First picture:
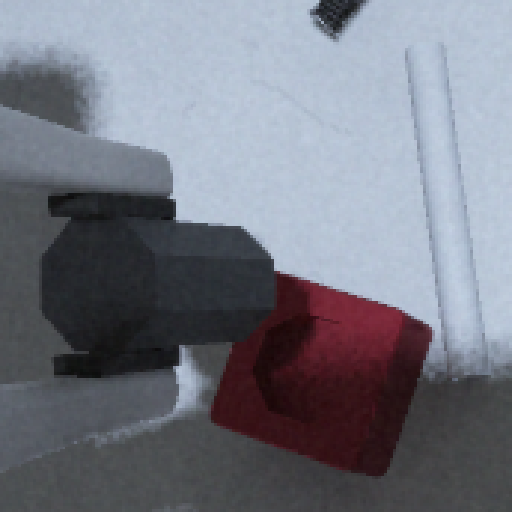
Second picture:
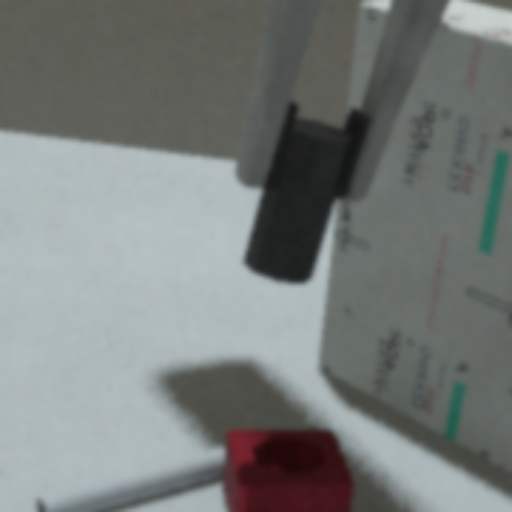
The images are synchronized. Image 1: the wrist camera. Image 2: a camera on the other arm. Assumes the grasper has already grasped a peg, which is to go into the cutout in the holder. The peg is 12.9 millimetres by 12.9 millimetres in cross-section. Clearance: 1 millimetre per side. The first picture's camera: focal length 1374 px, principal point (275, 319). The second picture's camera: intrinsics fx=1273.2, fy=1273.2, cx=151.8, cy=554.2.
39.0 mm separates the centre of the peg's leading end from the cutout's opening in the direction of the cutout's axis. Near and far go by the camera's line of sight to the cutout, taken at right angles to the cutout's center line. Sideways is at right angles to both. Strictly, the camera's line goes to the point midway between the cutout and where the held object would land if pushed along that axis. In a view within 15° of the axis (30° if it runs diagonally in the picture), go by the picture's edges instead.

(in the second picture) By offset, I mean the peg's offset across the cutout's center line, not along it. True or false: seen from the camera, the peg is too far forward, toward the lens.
False

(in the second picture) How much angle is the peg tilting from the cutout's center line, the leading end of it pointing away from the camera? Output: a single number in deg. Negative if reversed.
-2.9

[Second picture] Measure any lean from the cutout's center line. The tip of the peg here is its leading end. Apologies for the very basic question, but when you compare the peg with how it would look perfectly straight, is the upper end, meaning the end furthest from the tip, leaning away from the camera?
Yes
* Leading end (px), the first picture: (223, 284)
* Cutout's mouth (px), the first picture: (304, 367)
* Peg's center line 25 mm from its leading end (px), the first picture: (108, 284)
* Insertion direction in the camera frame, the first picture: [0.37, 0.16, 0.91]
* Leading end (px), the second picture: (277, 270)
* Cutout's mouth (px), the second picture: (289, 455)
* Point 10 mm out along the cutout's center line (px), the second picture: (293, 412)
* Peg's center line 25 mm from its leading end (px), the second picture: (314, 140)
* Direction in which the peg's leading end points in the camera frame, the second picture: [-0.22, 0.82, 0.53]
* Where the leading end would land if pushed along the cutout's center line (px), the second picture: (260, 448)
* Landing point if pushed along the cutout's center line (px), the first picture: (336, 336)
